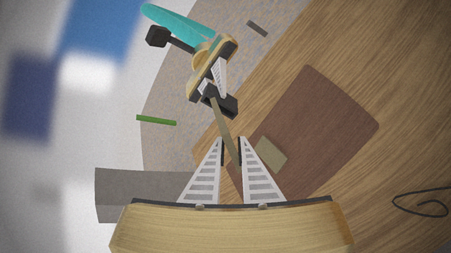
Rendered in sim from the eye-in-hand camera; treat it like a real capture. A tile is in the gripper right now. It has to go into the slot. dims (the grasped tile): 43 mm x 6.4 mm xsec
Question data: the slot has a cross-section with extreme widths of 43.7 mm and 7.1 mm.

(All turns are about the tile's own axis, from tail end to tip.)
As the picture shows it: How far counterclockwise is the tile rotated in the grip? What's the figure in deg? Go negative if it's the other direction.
+18
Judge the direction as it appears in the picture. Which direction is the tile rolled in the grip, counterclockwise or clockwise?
counterclockwise
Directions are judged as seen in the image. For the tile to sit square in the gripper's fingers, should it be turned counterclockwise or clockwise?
clockwise
